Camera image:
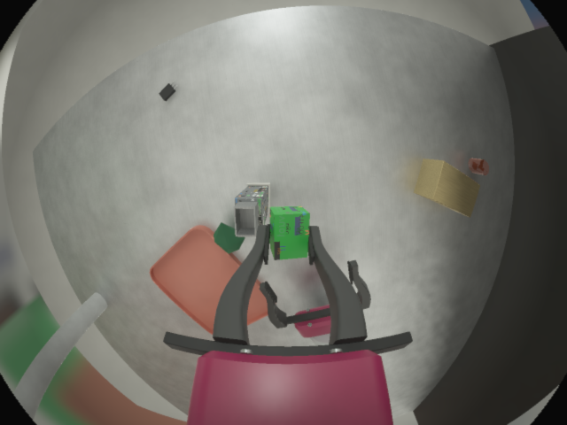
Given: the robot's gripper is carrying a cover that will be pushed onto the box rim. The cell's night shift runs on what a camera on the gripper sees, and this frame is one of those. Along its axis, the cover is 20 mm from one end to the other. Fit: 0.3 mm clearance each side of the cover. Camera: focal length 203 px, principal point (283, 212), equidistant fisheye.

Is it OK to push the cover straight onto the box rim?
Not yet. Tilt the cover's rear end 10.7° left and 4.0° to the far side, pivoting on its leading end. Move the cover 30 mm left and 10 mm to the far side. Then slide it straight on.
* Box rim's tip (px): (244, 222)
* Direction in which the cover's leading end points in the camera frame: [-0.20, -0.26, 0.95]
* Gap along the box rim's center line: 14 mm
